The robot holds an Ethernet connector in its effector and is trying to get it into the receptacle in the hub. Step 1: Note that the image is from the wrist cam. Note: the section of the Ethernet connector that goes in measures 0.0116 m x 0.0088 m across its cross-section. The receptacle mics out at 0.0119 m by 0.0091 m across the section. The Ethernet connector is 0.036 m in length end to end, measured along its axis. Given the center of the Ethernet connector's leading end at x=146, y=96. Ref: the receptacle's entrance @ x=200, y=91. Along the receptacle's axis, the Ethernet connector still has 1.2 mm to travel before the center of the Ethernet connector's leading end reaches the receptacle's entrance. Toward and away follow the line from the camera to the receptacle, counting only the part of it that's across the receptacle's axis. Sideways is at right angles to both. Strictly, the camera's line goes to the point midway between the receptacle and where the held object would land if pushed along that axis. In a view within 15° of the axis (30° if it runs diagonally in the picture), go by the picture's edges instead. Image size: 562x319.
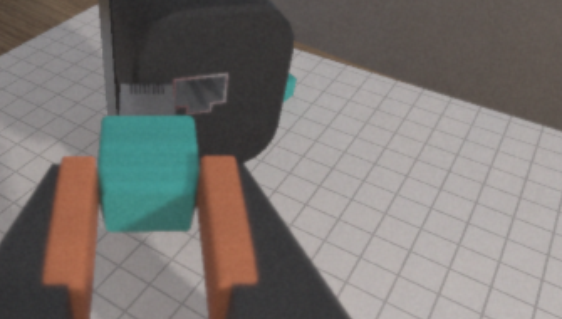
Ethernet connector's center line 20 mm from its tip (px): x=147, y=153
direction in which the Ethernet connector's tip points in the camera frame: [-0.02, -0.71, 0.70]
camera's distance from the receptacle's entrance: 12.4 cm
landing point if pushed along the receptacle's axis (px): x=145, y=93
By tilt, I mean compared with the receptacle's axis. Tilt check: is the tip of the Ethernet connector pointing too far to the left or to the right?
right
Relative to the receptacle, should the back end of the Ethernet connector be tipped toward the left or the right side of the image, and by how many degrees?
Toward the right side, 10 degrees
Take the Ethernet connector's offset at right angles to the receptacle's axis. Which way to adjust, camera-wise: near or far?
Far.
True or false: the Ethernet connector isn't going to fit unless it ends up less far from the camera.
False
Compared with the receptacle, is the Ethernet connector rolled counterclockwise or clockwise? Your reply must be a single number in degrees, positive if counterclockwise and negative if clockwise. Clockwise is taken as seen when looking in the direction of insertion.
-1
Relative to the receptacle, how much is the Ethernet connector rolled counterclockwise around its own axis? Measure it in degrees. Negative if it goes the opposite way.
-1
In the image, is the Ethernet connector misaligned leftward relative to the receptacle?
Yes
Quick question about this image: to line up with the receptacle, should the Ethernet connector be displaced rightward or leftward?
It should be displaced rightward.
